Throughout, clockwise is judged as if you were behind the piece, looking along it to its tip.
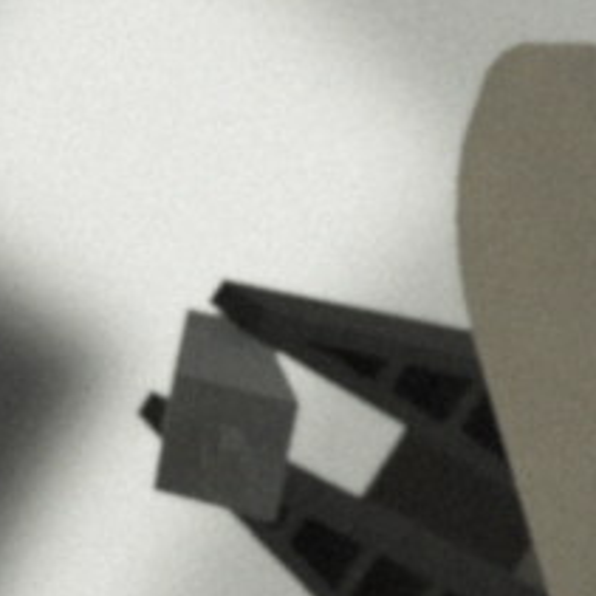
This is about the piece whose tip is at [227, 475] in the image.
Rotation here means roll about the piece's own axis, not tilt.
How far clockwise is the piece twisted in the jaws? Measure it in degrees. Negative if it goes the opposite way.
20
